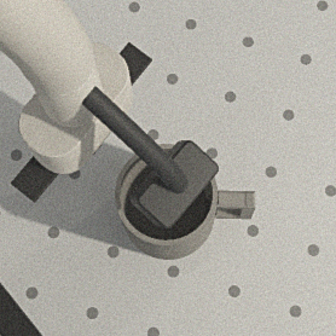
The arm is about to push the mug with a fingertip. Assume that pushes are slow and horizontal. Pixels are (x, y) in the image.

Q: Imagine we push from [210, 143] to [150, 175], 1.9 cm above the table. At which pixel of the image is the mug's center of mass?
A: [176, 205]

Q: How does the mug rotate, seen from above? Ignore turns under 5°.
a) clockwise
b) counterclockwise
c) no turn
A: b
